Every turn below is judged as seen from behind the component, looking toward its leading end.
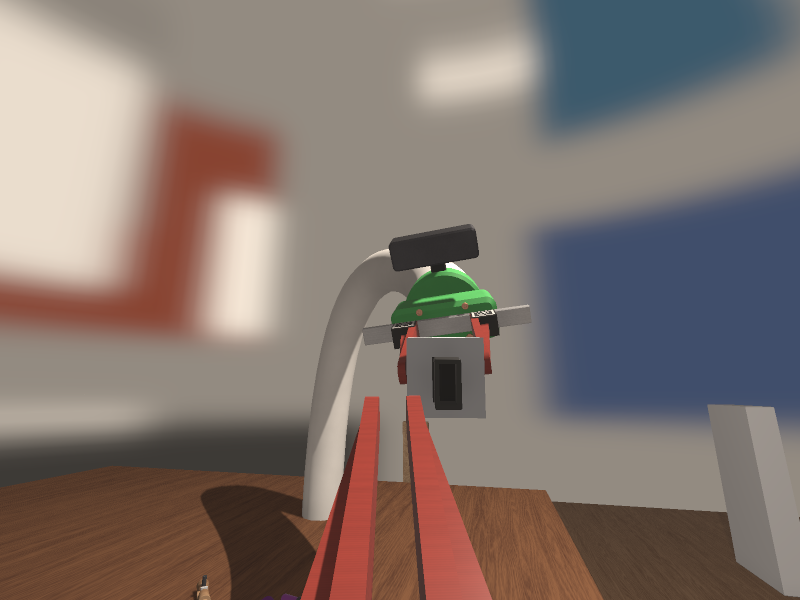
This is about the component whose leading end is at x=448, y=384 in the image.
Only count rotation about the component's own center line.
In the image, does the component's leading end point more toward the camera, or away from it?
Toward
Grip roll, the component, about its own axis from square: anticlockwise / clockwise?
Anticlockwise
